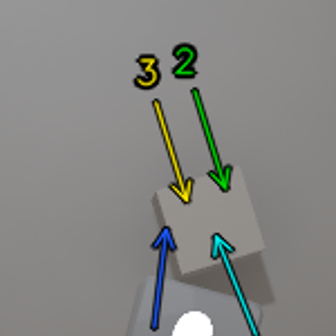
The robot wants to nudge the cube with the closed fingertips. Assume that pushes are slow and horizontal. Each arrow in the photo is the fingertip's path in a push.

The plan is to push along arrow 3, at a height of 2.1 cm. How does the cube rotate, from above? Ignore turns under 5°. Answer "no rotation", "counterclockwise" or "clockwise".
counterclockwise

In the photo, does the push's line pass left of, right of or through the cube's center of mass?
Left of it

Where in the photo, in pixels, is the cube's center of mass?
[207, 224]
